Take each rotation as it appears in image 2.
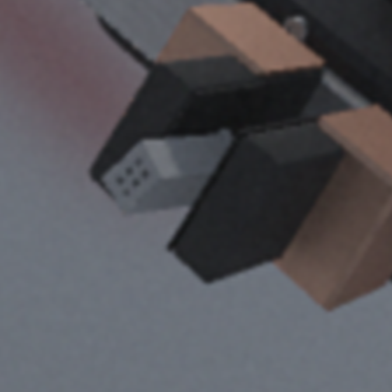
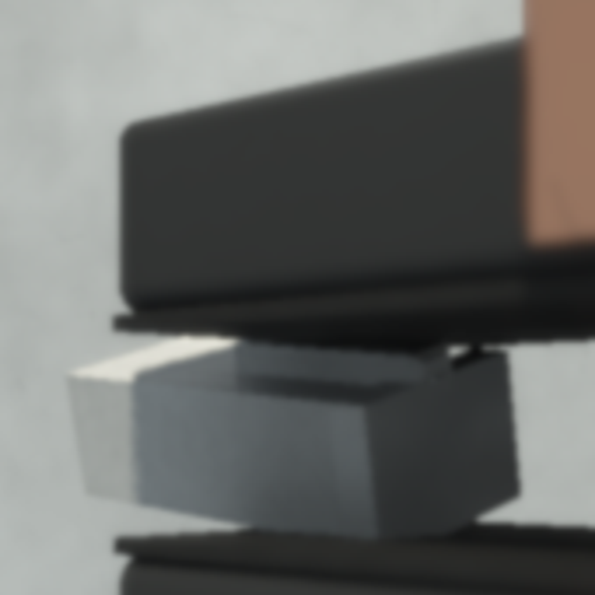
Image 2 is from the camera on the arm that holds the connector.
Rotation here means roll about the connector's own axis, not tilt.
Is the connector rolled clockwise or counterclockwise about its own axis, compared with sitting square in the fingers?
counterclockwise
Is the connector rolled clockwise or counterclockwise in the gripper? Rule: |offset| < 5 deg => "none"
counterclockwise
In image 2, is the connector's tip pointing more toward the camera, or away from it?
away
